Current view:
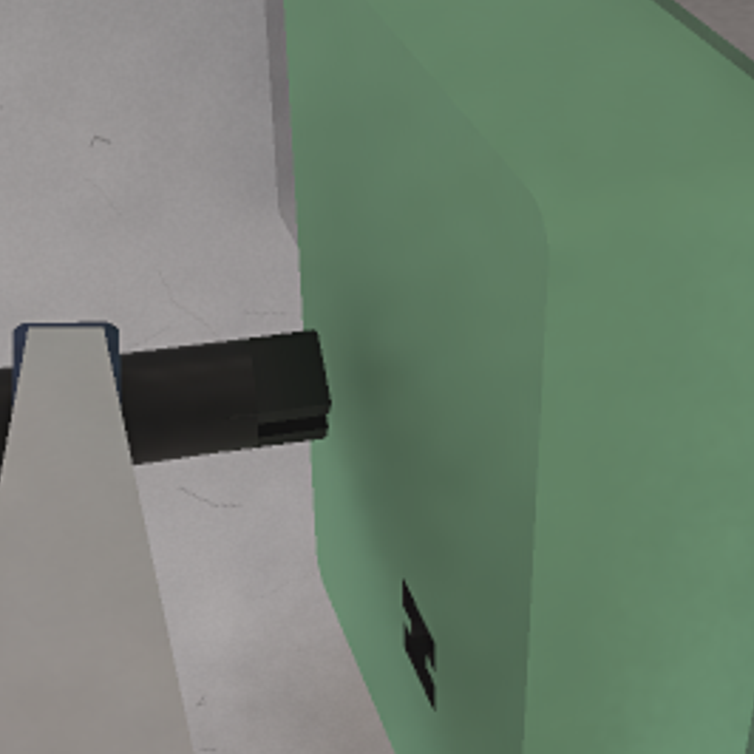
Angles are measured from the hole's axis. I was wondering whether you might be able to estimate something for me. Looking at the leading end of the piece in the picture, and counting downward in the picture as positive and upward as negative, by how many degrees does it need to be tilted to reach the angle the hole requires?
-4°
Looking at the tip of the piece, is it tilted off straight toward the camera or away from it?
Toward
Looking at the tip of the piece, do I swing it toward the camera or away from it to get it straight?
Away
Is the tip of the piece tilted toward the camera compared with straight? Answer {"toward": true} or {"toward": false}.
{"toward": true}
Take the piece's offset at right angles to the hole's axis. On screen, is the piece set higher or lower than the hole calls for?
higher
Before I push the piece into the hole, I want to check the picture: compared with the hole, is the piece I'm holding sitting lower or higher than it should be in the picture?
higher
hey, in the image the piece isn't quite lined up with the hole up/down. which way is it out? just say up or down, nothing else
up
